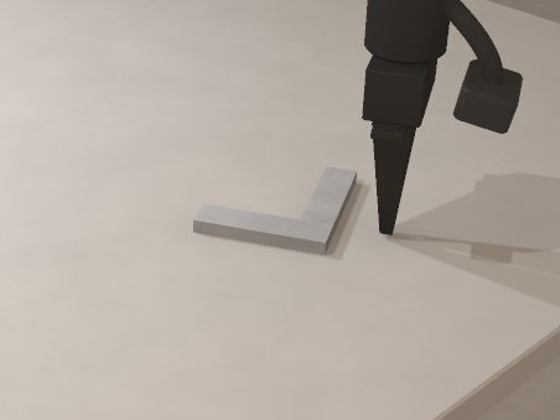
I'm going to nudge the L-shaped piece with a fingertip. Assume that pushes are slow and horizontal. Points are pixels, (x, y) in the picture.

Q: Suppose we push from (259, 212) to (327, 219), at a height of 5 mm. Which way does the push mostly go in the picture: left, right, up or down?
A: right

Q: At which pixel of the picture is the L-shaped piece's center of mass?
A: (294, 215)

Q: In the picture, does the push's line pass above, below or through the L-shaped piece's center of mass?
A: Through it

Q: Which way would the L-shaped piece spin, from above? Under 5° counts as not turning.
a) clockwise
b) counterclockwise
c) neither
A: c
